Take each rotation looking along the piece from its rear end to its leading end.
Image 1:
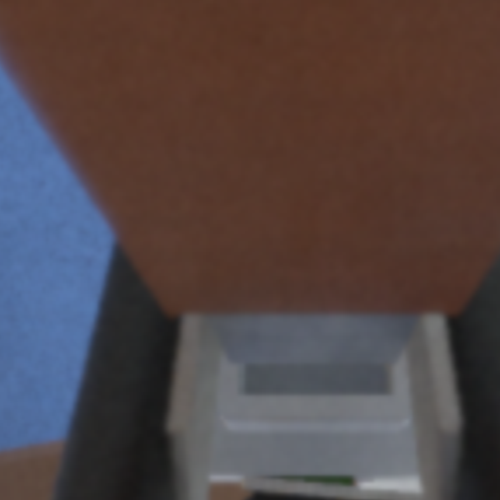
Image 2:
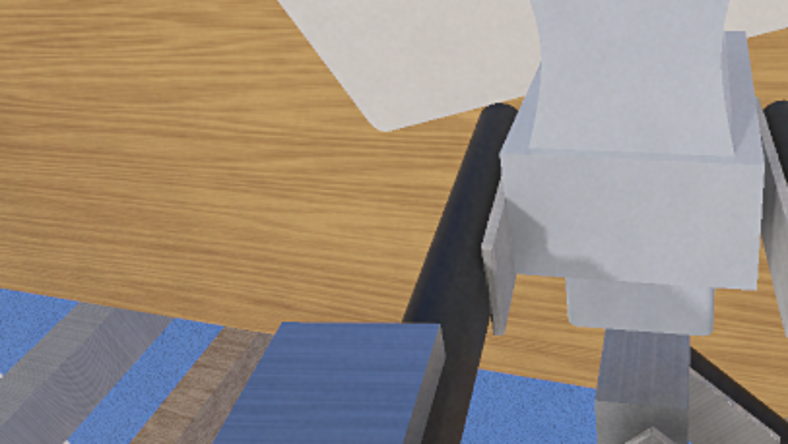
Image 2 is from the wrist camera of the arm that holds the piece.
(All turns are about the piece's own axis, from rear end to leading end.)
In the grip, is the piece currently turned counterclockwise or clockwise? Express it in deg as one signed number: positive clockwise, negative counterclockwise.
+5
